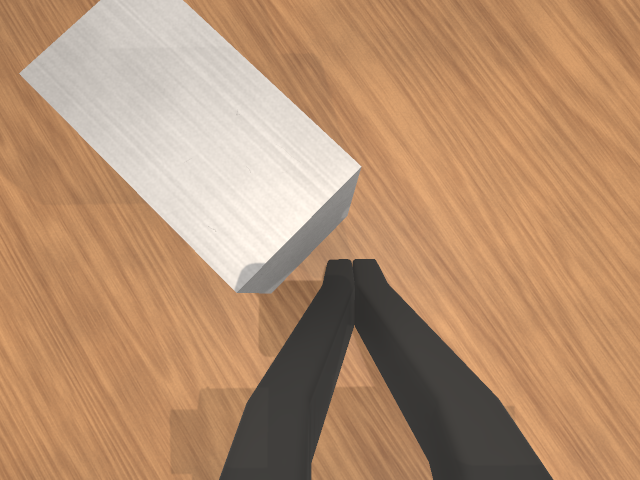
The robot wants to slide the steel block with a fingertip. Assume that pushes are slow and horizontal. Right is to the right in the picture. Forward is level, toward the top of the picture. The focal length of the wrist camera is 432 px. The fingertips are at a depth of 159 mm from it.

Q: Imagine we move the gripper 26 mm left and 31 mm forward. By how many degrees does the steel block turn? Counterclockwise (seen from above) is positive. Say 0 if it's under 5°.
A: 9

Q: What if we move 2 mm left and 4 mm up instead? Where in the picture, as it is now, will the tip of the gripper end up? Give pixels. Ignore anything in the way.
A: (346, 281)

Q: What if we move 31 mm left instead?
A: (267, 282)

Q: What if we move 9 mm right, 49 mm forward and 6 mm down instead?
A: (372, 159)
